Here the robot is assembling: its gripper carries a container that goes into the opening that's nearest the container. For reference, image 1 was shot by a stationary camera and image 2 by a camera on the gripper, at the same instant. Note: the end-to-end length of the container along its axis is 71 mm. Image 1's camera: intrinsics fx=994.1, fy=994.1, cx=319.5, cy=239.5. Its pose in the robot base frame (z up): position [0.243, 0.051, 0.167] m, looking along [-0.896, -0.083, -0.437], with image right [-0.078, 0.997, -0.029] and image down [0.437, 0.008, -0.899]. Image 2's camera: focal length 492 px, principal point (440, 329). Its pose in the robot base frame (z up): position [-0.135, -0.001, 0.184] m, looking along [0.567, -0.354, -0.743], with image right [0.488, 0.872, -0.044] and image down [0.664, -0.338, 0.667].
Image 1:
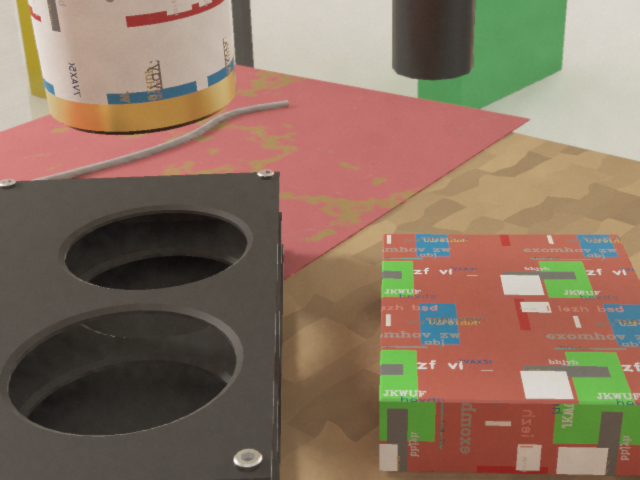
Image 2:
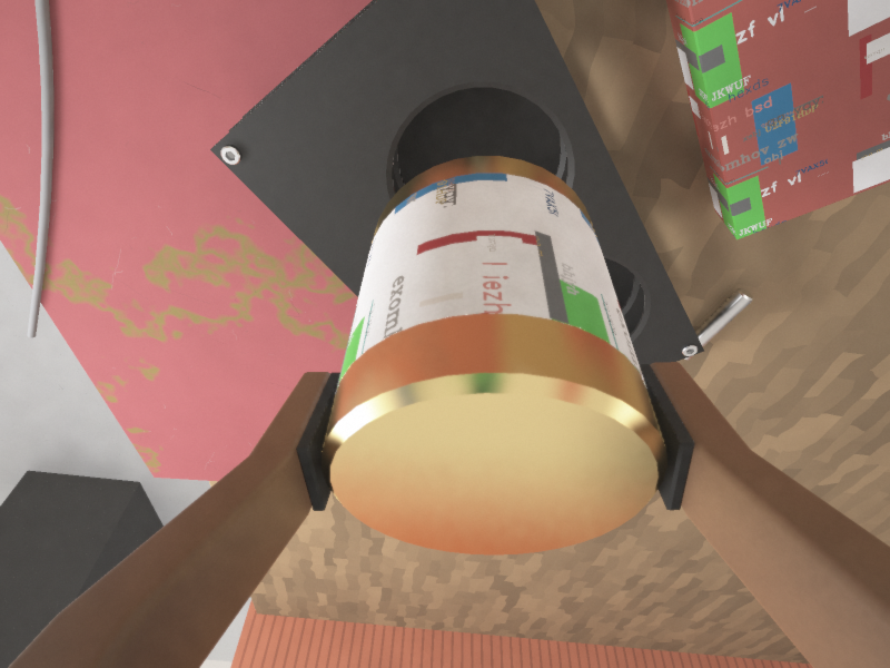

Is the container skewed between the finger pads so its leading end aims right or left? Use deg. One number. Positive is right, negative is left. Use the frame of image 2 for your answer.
0.0
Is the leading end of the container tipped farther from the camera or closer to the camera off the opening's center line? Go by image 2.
Closer
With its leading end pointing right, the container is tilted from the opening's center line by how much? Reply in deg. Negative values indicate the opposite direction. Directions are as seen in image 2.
0.0
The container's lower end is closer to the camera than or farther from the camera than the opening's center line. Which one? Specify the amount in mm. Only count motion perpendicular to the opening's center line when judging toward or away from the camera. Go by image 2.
1.9 mm closer
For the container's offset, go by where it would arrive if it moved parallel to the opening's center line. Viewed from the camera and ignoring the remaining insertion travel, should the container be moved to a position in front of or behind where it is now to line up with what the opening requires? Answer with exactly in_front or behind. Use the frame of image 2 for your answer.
behind
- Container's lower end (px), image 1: (144, 101)
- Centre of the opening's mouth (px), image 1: (156, 243)
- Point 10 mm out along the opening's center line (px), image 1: (153, 217)
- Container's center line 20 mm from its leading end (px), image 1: (136, 42)
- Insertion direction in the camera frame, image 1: [0.03, 0.90, 0.44]
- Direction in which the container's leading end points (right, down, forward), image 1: [0.05, 0.88, 0.47]
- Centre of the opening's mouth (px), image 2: (479, 182)
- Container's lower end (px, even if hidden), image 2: (481, 256)
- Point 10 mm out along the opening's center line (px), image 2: (479, 195)
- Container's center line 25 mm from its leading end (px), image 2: (483, 317)
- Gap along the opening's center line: 50.9 mm
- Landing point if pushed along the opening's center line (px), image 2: (479, 177)
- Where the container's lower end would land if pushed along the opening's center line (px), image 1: (160, 241)
